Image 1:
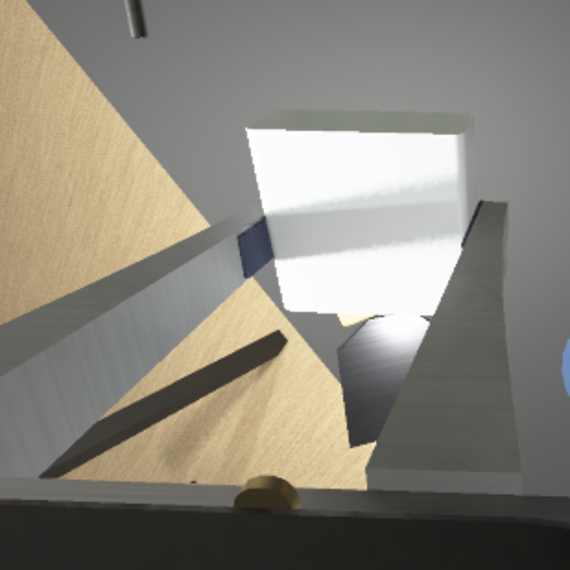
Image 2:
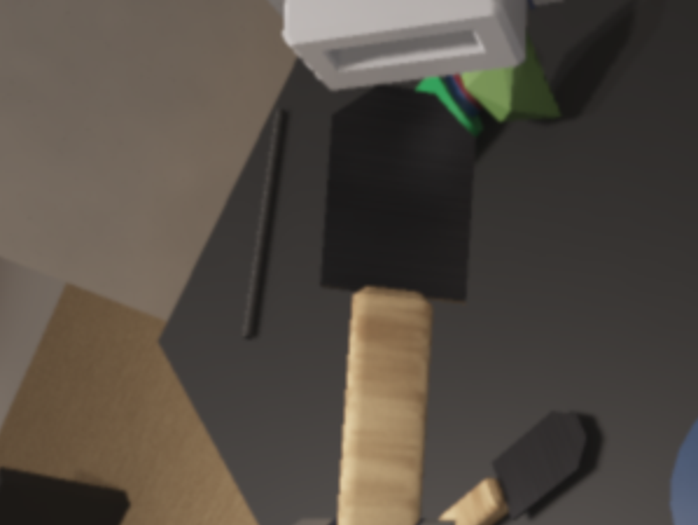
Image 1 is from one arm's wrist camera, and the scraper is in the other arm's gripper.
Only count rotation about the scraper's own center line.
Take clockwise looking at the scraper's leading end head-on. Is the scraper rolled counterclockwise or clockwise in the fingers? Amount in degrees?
Counterclockwise, 11°
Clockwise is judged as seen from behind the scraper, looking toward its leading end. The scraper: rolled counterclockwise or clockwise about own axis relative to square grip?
Clockwise
